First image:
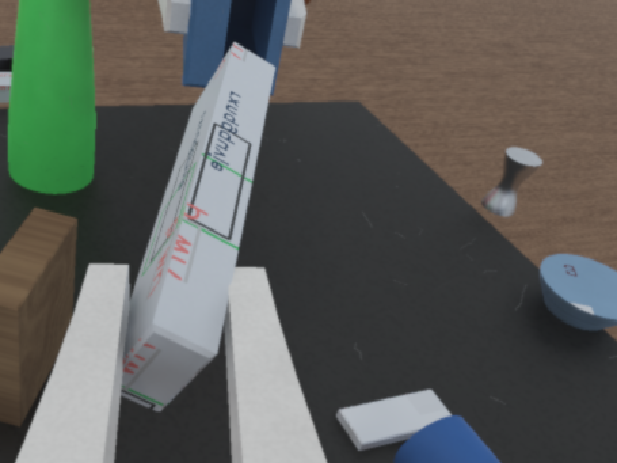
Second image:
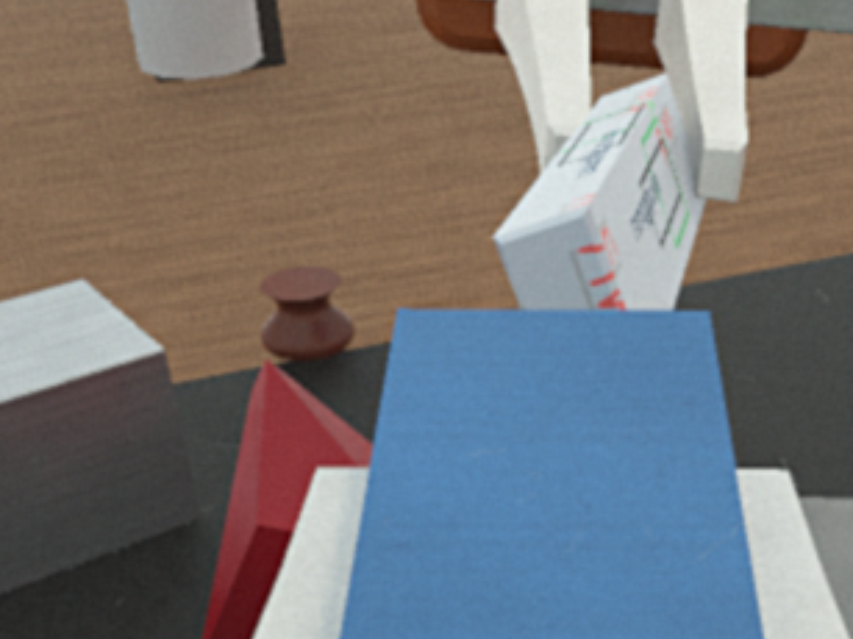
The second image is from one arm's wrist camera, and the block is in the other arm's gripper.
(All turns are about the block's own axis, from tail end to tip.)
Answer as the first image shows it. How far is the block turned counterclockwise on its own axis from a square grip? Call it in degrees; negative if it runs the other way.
-25.9
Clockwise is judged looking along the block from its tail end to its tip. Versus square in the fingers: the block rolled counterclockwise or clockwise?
clockwise
